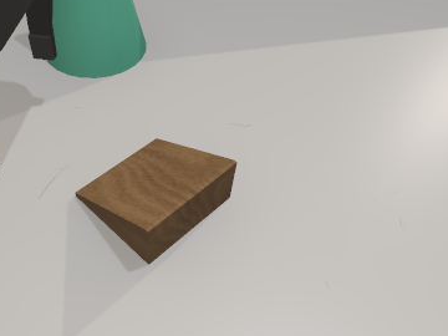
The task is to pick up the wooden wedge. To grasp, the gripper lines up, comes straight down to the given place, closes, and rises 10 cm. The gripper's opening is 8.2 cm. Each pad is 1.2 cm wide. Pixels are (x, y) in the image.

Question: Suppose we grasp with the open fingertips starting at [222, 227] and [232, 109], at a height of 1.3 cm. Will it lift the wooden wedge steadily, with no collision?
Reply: No.
